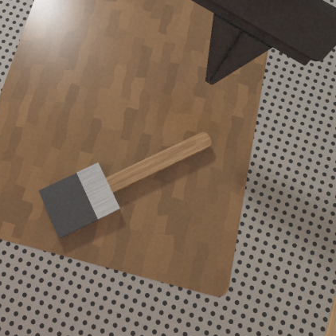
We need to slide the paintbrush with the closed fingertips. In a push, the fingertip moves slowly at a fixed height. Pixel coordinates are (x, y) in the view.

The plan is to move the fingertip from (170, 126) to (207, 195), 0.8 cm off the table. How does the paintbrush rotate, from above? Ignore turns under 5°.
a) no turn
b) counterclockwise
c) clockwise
c
